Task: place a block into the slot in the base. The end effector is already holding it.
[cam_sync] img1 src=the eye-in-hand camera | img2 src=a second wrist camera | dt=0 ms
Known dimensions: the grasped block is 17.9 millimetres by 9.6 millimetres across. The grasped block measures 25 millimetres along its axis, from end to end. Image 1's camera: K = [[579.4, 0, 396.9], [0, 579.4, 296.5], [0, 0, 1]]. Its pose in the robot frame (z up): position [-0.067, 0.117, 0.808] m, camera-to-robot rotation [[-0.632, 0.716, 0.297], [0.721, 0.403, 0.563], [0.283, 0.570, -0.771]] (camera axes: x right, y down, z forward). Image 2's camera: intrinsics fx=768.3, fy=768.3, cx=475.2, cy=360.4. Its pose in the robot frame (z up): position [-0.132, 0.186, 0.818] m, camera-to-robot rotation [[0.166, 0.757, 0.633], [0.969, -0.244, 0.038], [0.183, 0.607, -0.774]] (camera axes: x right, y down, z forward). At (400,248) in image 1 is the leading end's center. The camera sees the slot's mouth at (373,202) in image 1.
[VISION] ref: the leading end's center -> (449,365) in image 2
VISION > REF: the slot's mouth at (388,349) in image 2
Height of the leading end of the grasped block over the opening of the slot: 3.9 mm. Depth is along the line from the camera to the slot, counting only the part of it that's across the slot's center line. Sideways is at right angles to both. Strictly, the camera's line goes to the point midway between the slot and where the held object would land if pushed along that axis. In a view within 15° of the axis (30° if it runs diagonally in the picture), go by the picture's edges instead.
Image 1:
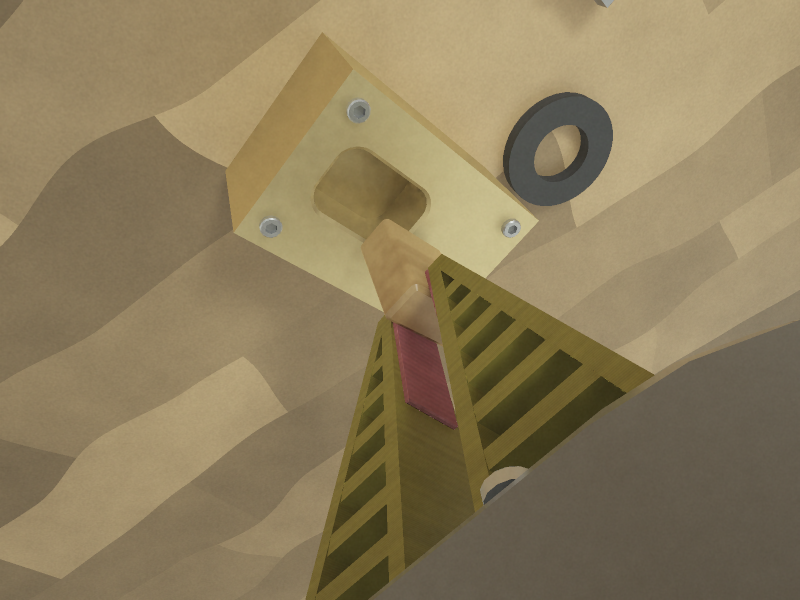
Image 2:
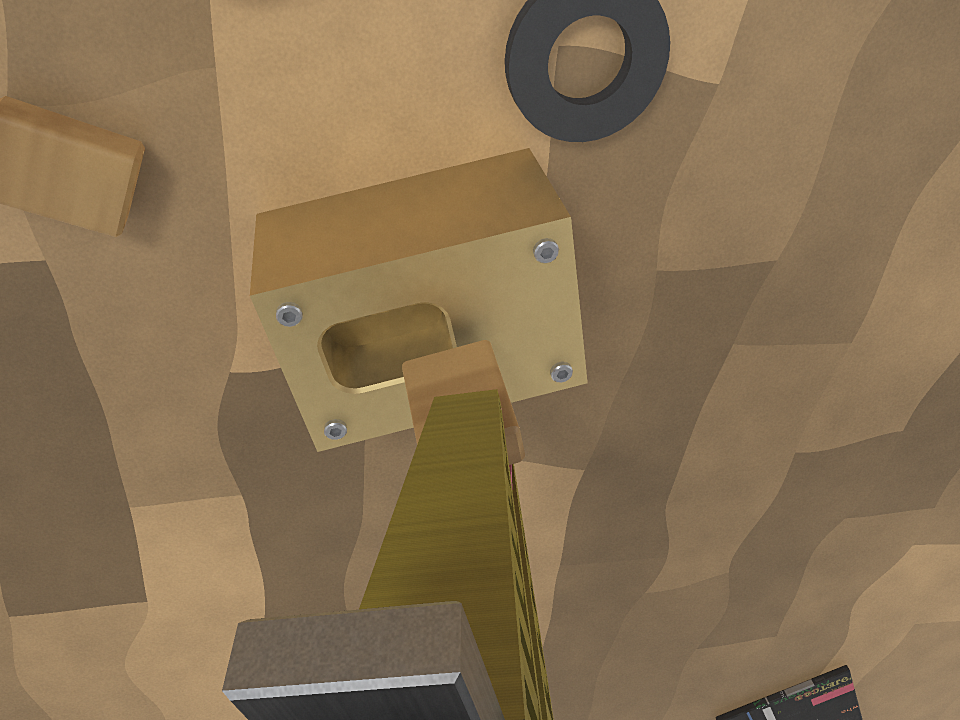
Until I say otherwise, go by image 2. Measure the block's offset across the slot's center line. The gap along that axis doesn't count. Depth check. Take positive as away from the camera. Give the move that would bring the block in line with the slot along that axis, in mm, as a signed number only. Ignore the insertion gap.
-3.9
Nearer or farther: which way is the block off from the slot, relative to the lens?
Farther
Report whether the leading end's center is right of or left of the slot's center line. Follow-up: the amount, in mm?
11.0 mm right
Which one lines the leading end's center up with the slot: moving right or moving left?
left
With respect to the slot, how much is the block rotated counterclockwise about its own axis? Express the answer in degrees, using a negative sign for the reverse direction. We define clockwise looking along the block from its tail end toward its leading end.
1
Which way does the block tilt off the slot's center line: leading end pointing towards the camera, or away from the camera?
towards
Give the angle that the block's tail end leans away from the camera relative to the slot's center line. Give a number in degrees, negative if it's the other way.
3
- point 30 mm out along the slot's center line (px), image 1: (414,276)
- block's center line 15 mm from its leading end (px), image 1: (418,288)
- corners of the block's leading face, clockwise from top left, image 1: (385,219), (436,251), (414,274), (362,245)
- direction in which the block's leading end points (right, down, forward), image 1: [-0.25, -0.62, 0.75]
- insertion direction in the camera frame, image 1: [-0.28, -0.57, 0.77]
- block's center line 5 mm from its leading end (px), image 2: (453,382)
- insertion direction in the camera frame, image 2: [-0.18, -0.61, 0.77]
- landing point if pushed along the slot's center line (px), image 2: (446,353)
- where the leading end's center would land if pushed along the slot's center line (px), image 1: (395,240)
